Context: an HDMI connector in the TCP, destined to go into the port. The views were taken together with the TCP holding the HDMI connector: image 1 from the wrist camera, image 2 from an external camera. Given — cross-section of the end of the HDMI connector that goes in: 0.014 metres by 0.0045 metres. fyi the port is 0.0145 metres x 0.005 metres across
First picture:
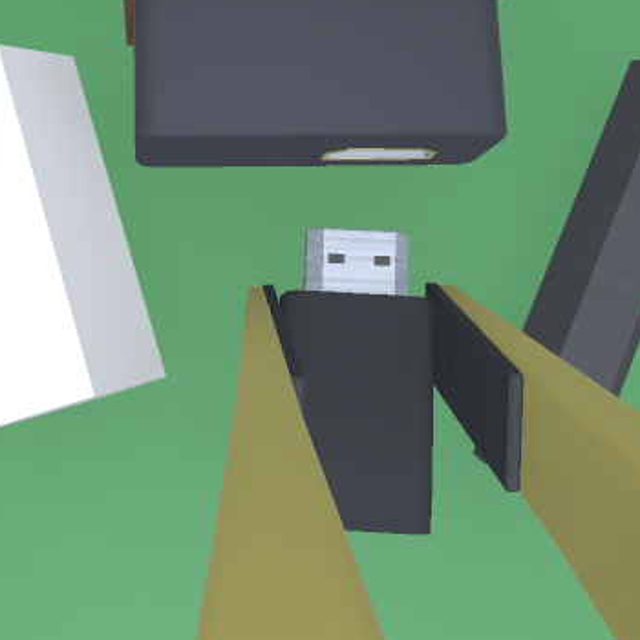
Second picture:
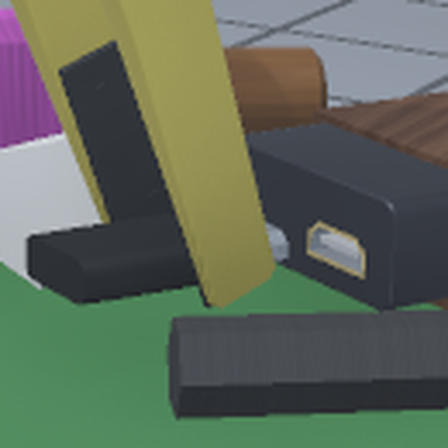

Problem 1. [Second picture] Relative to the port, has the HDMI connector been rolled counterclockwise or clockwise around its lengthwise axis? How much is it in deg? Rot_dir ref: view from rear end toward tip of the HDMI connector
Counterclockwise, 2 deg
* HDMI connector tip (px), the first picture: (357, 231)
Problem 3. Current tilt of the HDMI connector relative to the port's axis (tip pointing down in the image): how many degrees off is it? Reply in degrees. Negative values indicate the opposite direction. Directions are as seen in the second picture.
1
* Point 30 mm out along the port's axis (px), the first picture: (390, 364)
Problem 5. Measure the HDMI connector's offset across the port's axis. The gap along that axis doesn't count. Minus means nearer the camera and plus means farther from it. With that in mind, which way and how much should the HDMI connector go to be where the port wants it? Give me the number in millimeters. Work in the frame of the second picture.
-3.0 mm
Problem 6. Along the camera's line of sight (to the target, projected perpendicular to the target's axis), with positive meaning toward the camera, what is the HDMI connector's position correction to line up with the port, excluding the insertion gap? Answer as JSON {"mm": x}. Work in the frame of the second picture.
{"mm": 3.0}
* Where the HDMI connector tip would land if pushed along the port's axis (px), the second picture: (322, 225)
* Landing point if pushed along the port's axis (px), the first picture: (353, 150)
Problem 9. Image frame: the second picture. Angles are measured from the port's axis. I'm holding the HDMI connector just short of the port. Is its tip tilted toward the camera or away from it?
Toward the camera.
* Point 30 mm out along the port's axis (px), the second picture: (190, 275)
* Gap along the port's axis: 11.6 mm
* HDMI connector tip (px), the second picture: (267, 235)
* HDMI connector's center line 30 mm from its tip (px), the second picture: (108, 261)
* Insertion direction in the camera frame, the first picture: [-0.01, -0.98, 0.20]
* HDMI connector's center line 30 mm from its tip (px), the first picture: (352, 452)
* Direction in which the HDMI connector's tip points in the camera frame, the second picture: [0.77, -0.12, 0.63]
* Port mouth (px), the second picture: (336, 248)
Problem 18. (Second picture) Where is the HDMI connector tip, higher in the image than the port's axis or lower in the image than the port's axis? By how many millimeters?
Higher, 4.3 mm
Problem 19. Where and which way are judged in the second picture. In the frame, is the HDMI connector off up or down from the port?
up
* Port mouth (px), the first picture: (379, 154)
